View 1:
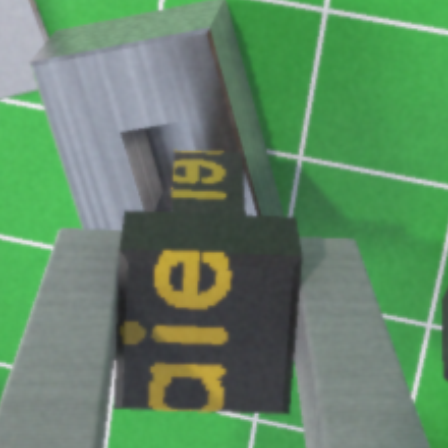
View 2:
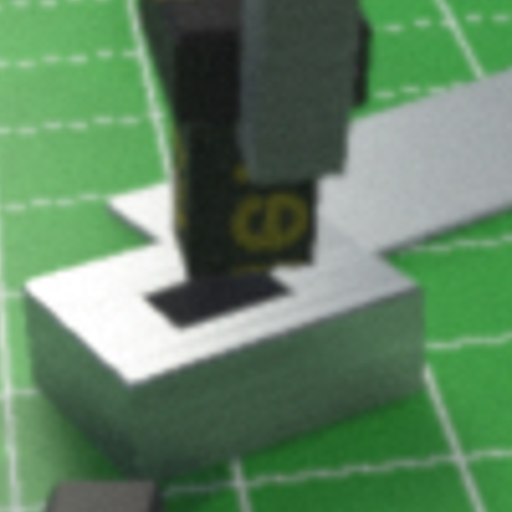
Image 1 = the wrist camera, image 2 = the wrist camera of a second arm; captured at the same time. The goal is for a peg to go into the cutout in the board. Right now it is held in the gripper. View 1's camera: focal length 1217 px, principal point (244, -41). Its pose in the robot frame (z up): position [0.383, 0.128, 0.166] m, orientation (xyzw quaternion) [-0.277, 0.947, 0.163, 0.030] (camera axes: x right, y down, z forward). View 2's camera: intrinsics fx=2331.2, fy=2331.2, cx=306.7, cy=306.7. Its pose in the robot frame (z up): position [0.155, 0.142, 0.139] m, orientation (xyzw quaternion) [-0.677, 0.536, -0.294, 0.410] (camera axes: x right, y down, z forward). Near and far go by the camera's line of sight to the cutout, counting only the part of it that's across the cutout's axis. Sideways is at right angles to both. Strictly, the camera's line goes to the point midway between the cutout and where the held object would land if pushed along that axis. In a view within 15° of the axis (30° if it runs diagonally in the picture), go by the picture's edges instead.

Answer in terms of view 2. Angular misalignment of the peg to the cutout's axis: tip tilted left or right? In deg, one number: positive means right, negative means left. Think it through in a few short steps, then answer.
Tip at (242, 252)
10 mm back along its center line: (245, 176)
If it were straight, that would be at (236, 168)
The difference has a component of 7.6 px right
At about 9.56 px/mm, that's 7.6 / 9.56 = 0.8 mm
Its rear end leans asin(0.8 / 10) = 5° that way, so its tip points left
So: -5
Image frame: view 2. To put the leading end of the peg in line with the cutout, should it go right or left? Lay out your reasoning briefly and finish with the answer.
Tip at (242, 252), cutout at (216, 294)
Gap along the axis ≈ 8.6 mm
Pushed straight in, it lands at (246, 321)
Its miss has a component of 27.5 px right
Scale that way ≈ 9.09 px/mm
Offset = 27.5 / 9.09 = 3.0 mm
So: left
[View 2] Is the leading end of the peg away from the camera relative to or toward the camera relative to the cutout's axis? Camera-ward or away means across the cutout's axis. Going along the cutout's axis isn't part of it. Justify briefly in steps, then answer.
View 2: tip at (242, 252), cutout at (216, 294)
View 1: tip at (205, 196), cutout at (166, 173)
Let g be the gap along the axis, d the offset away from view 2's camera, and s the offset to the right in view 2
s ≈ 3.0 mm
In view 2 it looks 4.3 mm out along the axis: 0.87 g + 0.48 d = 4.3
In view 1 it looks 5.9 mm across the axis (right is positive): -0.99 d - 0.17 s = 5.9
Solving: g = 8.5 mm, d = -6.5 mm
So: toward
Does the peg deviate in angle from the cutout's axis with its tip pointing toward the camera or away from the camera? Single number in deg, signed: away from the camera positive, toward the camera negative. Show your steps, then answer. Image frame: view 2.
If it were straight, the peg would be seen about 62° from end-on
It's seen about 53° from end-on
Its rear end leans 62 - 53 = 9° toward the camera, so its tip points away from the camera
So: 9
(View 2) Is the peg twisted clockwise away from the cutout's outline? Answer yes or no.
Yes
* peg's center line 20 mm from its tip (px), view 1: (205, 272)
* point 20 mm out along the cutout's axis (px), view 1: (134, 246)
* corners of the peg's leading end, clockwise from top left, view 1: (180, 153), (234, 155), (229, 239), (175, 237)
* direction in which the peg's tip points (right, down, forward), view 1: [-0.04, -0.26, 0.97]
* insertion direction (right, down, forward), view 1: [0.15, -0.29, 0.94]
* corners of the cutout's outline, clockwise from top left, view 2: (136, 295), (252, 258), (297, 293), (179, 332)
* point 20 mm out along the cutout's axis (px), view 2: (205, 131)
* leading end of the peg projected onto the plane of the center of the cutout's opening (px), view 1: (215, 167)
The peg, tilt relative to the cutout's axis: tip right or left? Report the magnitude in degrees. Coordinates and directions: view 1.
9° left
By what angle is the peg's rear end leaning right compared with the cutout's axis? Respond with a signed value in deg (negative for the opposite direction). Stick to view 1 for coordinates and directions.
9
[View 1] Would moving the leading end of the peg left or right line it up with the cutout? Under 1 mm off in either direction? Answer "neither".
left
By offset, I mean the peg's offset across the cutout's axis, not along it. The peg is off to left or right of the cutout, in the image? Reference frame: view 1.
Right
